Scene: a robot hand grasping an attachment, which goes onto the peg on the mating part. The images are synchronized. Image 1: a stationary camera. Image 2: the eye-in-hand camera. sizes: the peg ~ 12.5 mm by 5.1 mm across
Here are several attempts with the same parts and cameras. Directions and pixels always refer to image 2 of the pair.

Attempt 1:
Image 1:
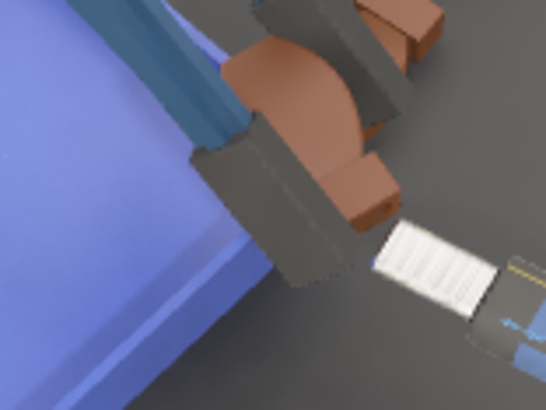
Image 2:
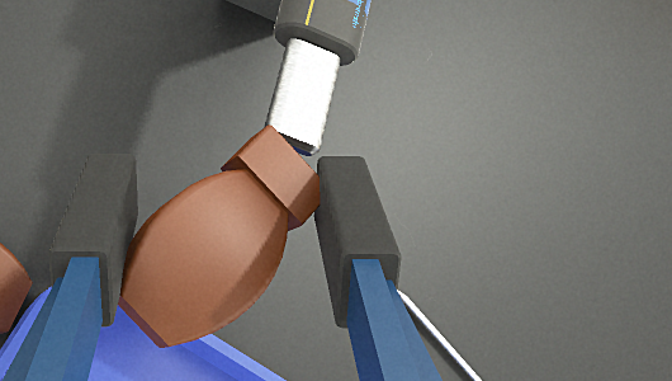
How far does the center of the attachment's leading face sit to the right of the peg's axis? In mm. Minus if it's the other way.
+1
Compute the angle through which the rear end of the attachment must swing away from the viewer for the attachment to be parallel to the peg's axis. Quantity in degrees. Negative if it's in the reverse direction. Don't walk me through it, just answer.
+11
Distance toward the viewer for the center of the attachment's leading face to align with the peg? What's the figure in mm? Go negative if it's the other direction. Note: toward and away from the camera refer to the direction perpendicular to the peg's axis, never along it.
-4
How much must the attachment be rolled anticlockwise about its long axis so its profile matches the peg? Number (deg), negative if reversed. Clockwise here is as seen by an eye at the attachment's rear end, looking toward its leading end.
0
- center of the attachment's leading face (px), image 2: (291, 163)
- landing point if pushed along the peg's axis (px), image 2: (296, 142)
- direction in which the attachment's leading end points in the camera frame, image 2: [0.64, -0.62, 0.45]

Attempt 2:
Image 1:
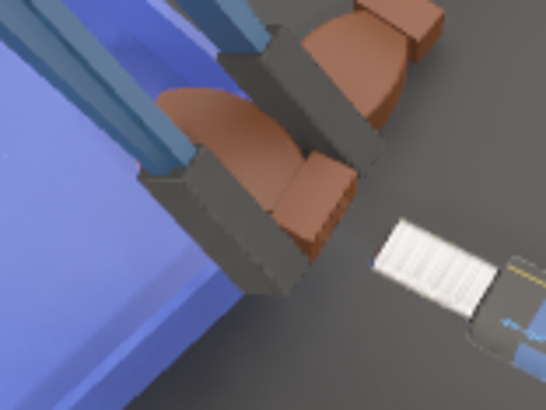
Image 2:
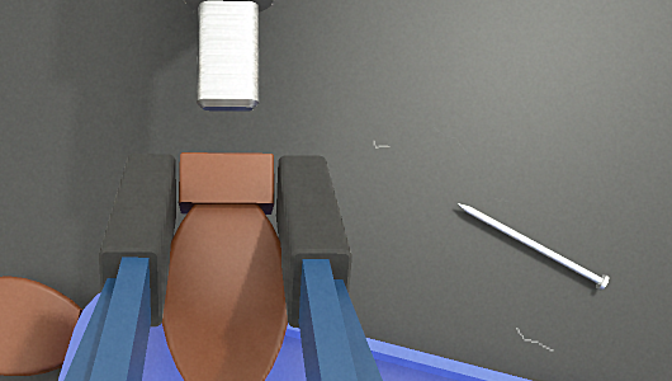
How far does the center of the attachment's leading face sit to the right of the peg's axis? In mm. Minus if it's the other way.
0
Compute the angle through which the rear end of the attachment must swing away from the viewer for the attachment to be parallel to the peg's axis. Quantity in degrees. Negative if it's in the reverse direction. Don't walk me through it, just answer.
0
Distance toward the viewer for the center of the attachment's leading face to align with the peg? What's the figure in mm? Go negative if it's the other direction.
0
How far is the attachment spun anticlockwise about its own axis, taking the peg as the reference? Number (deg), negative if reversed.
0
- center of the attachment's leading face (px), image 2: (227, 160)
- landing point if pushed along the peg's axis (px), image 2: (227, 108)
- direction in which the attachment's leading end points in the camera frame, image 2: [0.00, -0.95, 0.31]

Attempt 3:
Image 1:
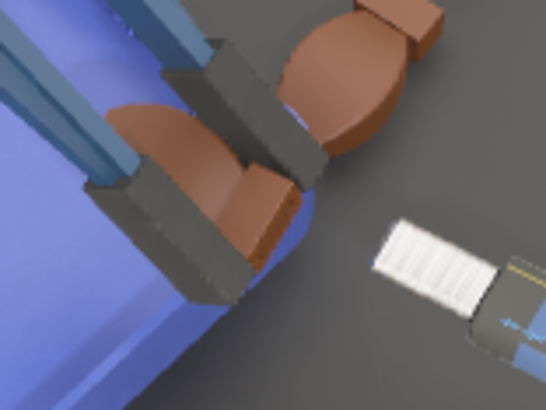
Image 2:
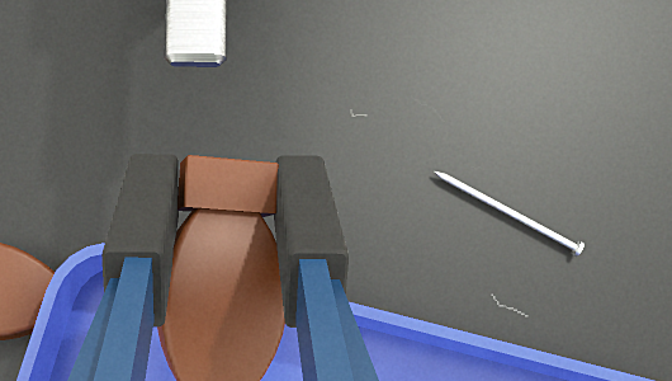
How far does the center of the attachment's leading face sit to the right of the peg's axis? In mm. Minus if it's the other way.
+7
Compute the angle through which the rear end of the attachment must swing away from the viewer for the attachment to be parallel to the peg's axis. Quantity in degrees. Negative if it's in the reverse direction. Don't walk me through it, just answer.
-8
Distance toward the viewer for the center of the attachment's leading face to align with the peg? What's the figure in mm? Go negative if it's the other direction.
+2
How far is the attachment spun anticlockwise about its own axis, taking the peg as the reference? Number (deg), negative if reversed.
-11
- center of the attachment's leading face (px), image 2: (228, 162)
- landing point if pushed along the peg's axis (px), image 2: (229, 68)
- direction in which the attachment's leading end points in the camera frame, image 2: [0.06, -0.98, 0.19]

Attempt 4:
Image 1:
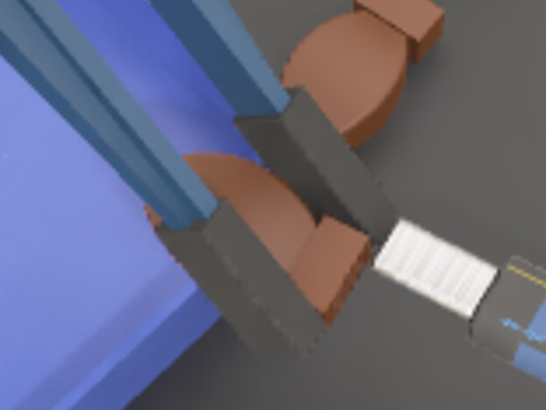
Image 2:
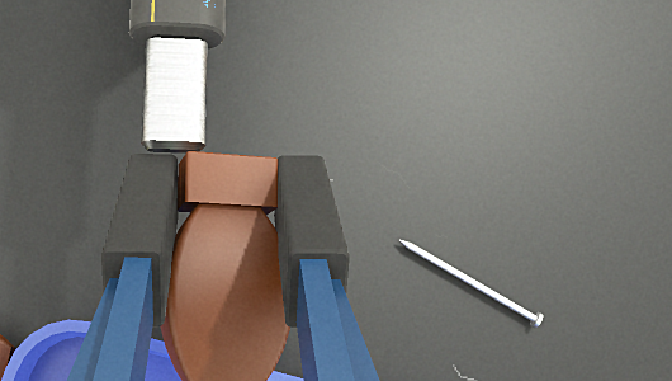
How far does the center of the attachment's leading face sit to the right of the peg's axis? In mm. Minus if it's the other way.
+11
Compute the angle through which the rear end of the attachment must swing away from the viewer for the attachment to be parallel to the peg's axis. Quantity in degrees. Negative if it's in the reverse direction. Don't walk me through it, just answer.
-2
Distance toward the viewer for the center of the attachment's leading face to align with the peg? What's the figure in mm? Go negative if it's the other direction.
+1
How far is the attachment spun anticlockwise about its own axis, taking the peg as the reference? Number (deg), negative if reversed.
-8
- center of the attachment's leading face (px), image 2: (227, 160)
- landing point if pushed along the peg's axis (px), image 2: (227, 153)
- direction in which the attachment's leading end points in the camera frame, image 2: [0.01, -0.96, 0.29]

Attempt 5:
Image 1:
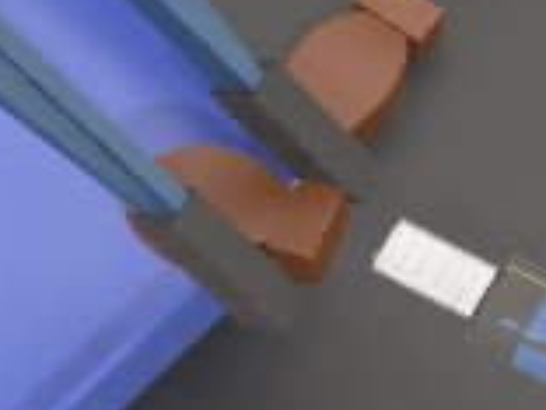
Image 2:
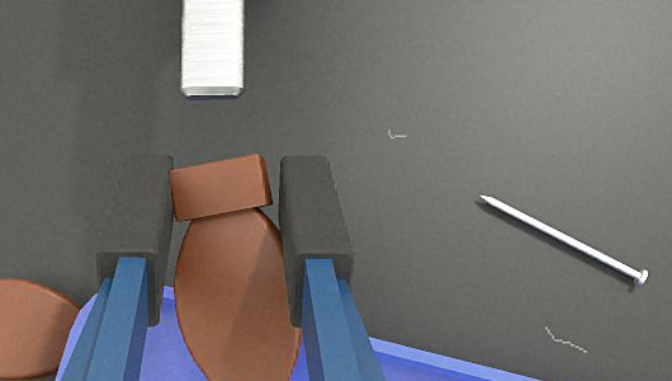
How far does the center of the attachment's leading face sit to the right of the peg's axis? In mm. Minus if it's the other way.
+1
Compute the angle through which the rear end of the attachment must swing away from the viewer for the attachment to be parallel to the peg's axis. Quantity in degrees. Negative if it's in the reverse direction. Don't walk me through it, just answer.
-11
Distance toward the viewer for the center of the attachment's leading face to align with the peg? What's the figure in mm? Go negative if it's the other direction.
+8
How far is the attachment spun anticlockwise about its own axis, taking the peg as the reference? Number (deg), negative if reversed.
+6
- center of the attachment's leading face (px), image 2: (216, 163)
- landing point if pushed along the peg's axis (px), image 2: (217, 111)
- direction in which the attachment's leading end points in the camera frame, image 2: [-0.18, -0.98, 0.12]
